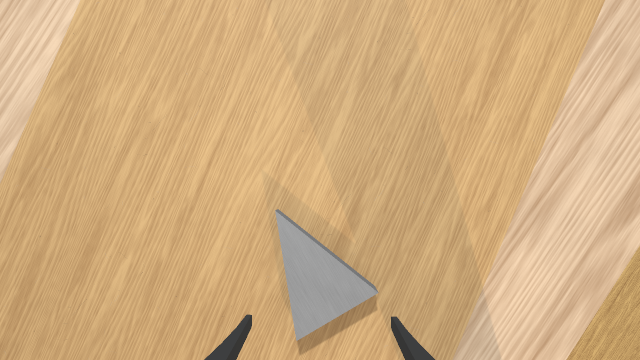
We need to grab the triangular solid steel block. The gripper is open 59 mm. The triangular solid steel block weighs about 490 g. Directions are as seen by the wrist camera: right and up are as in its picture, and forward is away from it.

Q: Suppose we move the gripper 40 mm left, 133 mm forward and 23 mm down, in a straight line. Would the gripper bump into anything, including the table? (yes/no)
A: yes

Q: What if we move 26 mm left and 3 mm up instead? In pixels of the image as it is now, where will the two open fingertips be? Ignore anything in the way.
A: (190, 313) and (329, 315)

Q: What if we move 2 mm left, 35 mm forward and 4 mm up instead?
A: (263, 282) and (372, 283)

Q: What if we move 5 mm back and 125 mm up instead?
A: (249, 18) and (394, 19)
